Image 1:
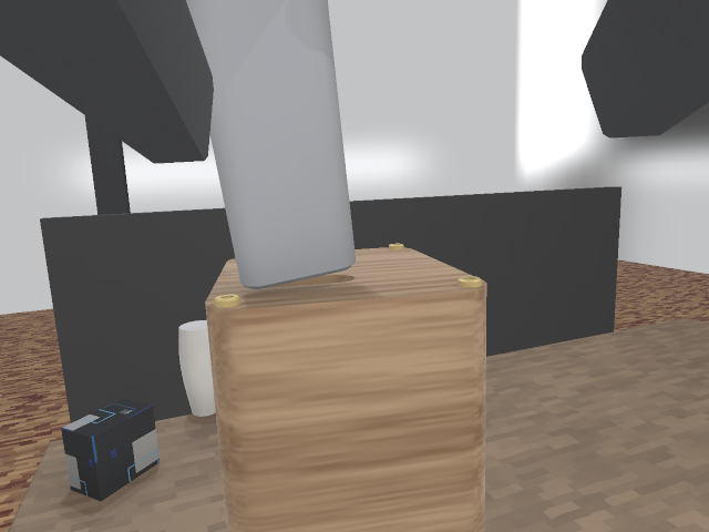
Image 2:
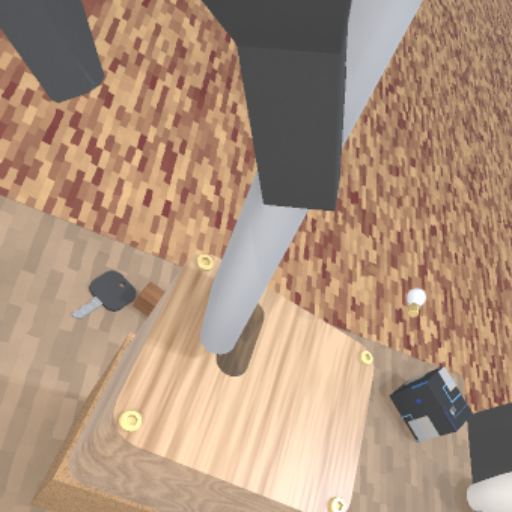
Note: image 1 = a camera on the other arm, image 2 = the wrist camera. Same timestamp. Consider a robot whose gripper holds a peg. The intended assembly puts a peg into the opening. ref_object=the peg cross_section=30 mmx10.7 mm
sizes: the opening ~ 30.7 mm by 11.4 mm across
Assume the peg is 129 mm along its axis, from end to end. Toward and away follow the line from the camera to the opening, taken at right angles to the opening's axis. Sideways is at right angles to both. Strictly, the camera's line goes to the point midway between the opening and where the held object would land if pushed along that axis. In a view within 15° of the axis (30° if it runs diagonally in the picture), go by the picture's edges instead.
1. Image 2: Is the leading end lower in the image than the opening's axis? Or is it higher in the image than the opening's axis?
higher
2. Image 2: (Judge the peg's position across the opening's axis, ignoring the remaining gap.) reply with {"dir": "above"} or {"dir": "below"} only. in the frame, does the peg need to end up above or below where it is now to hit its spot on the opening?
{"dir": "below"}
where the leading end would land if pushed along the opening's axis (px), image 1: [300, 288]
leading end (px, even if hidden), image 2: [221, 316]
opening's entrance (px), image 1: [300, 281]
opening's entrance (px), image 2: [241, 335]
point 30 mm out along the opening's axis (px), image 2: [287, 296]
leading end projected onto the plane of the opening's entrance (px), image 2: [217, 321]
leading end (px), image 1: [300, 274]
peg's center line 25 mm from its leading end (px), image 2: [244, 266]
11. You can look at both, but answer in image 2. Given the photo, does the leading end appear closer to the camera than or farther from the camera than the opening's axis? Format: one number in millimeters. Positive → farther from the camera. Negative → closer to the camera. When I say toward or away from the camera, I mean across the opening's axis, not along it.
-3.0
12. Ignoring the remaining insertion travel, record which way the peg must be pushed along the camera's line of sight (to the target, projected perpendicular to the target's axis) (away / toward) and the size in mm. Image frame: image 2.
Away, 3.0 mm
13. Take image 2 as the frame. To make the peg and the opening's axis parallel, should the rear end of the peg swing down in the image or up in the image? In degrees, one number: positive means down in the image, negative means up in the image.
+12.0
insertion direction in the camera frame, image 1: [0.04, 0.98, 0.17]
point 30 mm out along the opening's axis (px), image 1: [293, 171]
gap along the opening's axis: 3.7 mm
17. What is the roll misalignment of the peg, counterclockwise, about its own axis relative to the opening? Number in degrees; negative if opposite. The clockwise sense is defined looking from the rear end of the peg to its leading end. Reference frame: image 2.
+7.5
